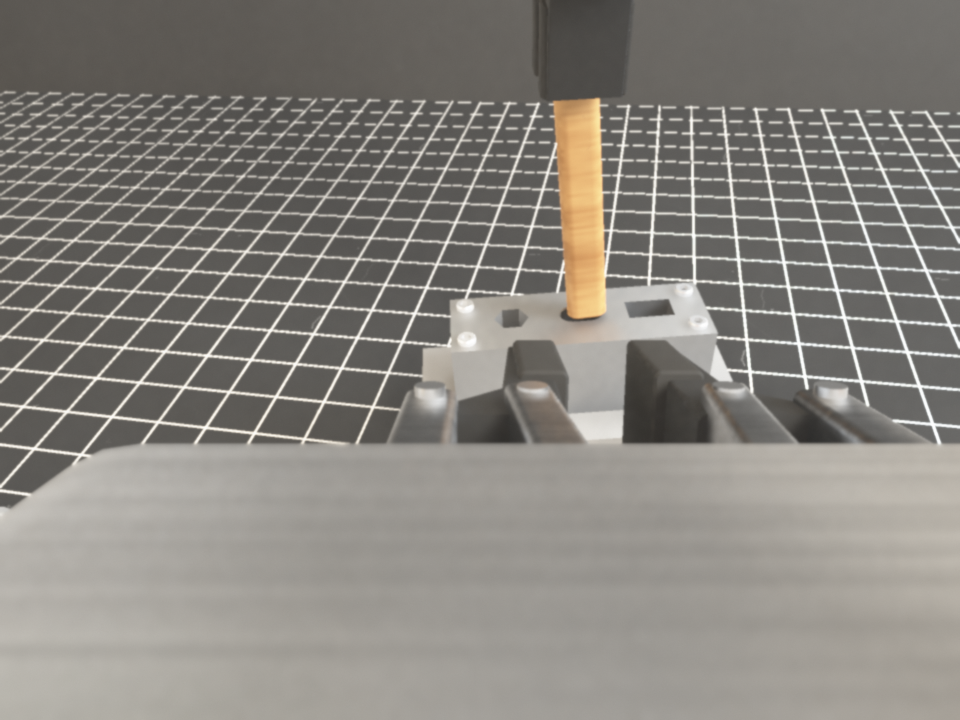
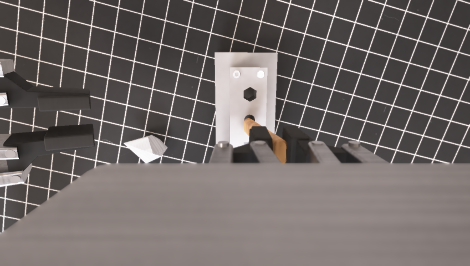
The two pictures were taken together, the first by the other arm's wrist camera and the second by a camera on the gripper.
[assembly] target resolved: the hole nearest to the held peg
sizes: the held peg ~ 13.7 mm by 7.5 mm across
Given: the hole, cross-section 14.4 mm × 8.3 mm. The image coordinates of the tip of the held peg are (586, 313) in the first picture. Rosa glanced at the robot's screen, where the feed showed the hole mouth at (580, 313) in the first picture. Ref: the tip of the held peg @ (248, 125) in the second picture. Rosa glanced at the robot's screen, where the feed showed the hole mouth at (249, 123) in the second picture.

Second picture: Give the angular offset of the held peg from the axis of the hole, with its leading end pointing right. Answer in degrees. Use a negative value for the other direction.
-5
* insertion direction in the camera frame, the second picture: [-0.03, -0.23, 0.97]
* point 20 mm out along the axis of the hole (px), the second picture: (251, 128)
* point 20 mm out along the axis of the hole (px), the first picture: (582, 266)
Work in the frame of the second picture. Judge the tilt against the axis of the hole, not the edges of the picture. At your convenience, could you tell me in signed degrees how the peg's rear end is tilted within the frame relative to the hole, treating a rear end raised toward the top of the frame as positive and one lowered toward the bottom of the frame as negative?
+3°
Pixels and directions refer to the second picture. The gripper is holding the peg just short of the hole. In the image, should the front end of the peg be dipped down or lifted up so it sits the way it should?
up
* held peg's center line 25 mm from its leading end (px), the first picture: (583, 250)
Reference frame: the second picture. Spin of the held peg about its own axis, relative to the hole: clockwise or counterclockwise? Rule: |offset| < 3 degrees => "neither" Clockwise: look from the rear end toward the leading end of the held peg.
neither
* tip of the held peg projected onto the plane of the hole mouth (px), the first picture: (586, 315)
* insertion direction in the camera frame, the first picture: [0.06, 0.76, 0.64]
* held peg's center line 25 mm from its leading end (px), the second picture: (253, 130)
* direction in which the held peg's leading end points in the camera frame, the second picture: [-0.12, -0.17, 0.98]
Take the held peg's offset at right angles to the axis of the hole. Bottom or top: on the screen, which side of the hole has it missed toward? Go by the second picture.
bottom
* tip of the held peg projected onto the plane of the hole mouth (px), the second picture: (248, 125)
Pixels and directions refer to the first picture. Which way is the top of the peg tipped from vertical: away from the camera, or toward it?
away
